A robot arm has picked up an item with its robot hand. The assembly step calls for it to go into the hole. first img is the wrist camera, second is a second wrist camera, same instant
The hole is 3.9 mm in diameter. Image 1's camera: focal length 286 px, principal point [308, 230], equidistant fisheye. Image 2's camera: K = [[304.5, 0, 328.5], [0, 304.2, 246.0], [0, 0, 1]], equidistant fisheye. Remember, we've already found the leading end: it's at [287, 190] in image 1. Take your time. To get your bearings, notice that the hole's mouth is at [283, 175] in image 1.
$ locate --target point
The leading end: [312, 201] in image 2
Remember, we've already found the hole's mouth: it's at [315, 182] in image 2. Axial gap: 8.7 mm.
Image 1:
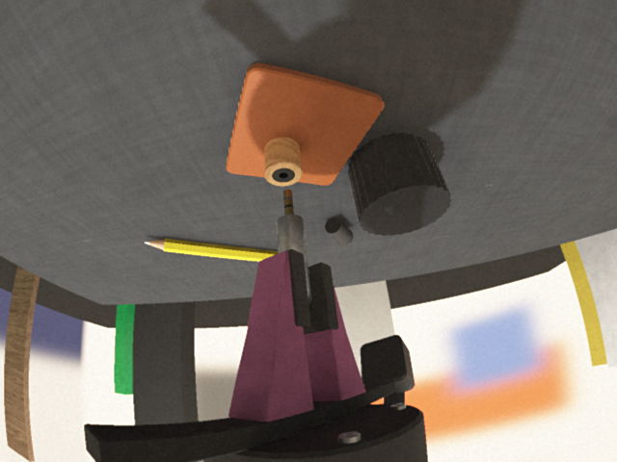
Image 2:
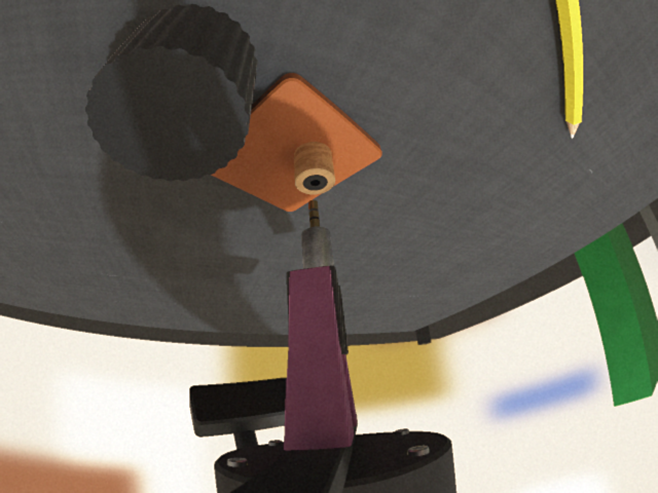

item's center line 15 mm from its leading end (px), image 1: [290, 223]
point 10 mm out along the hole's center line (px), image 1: [284, 195]
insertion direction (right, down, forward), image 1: [-0.10, -0.88, 0.46]
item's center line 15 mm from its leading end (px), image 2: [315, 236]
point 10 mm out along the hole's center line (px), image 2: [317, 203]
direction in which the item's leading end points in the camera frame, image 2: [-0.10, -0.88, 0.46]
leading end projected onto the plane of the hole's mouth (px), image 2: [311, 183]
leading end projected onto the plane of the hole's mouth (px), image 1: [286, 173]
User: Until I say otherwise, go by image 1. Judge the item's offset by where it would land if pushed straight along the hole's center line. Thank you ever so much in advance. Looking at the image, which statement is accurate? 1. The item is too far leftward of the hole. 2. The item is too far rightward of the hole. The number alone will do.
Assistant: 2
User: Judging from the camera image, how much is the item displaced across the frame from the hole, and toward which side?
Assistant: 1.2 mm toward the right
